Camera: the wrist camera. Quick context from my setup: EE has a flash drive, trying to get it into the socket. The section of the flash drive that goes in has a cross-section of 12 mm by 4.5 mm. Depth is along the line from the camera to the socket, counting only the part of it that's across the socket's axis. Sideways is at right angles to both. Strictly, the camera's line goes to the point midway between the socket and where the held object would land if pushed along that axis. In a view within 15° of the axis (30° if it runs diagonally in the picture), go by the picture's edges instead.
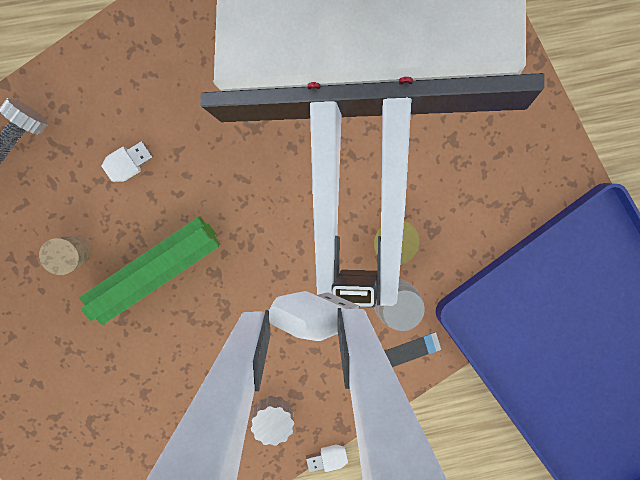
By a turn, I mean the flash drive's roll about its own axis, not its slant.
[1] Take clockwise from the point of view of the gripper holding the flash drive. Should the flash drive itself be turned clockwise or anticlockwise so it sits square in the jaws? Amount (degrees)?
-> 19° anticlockwise

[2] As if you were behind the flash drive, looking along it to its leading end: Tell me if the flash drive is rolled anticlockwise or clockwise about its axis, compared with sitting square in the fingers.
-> Clockwise

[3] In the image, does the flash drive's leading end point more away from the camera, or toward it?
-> Away

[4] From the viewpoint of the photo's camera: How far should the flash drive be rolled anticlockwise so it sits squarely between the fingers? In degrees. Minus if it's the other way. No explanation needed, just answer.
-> 19
